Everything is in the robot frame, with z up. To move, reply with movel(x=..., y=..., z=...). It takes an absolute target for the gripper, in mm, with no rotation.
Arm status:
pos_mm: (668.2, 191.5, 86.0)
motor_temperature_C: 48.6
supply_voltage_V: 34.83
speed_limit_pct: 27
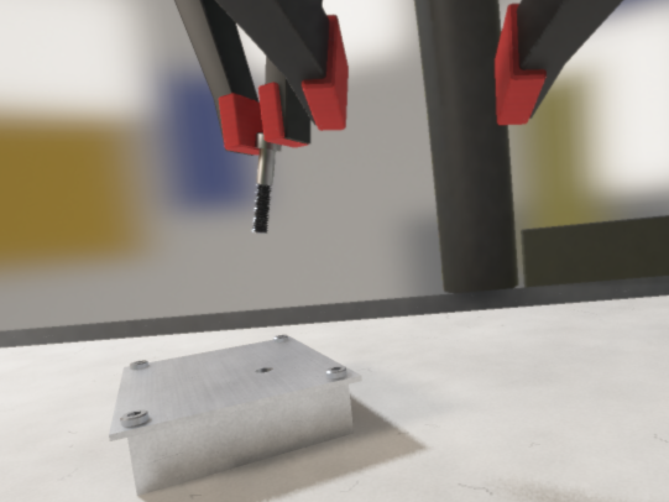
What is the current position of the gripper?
(668.2, 191.5, 86.0)
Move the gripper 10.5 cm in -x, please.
movel(x=563.2, y=191.5, z=86.0)
